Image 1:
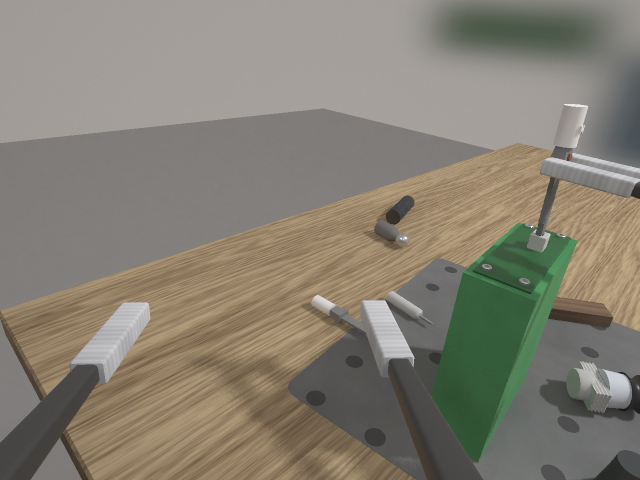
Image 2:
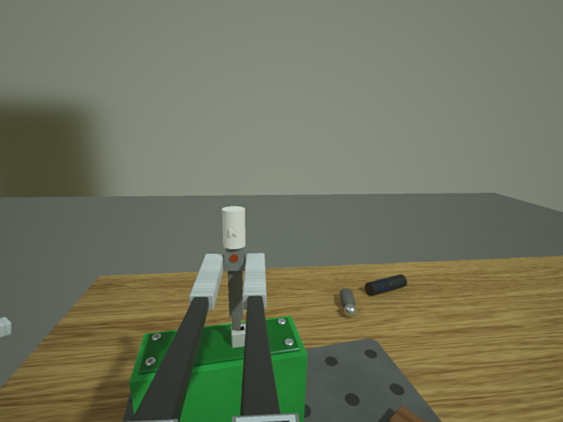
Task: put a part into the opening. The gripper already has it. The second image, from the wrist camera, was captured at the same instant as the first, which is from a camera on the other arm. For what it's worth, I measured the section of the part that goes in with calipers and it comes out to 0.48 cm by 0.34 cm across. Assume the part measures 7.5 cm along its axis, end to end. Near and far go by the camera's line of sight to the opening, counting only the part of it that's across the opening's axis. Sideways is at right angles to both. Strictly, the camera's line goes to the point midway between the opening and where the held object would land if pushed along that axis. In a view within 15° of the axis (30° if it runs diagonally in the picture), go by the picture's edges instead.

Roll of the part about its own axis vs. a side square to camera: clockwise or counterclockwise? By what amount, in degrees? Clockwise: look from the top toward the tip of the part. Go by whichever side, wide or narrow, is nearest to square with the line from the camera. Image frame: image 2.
Unclear from this view: probably between 32° clockwise and 13° counterclockwise. A closer look or another angle would help.
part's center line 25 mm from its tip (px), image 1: [550, 195]
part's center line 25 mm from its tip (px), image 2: [235, 291]
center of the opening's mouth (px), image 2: [240, 328]
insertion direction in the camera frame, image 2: [-0.02, 0.96, 0.29]
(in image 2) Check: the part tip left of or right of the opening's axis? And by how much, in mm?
2.1 mm left
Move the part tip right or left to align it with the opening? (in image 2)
right
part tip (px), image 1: [539, 234]
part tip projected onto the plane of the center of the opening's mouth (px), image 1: [539, 234]
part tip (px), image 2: [236, 328]
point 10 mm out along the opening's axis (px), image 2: [239, 314]
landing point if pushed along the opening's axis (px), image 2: [236, 328]
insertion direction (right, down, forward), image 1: [-0.07, 0.89, 0.45]
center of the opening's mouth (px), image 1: [540, 233]
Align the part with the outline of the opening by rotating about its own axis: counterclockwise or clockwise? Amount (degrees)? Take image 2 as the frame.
Hard to tell from this view: somewhere between 3° counterclockwise and 33° counterclockwise. I'd look again from closer, or from another side.
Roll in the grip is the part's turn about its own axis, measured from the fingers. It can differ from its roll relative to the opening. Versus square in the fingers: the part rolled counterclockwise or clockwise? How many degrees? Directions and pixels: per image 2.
Can't tell exactly from this view: probably between 17° clockwise and 12° counterclockwise. A closer look or another angle would help.
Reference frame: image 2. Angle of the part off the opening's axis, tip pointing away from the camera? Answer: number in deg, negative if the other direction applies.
-2
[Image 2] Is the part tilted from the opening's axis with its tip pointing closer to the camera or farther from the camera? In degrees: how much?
2° closer
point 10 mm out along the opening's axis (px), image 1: [545, 218]
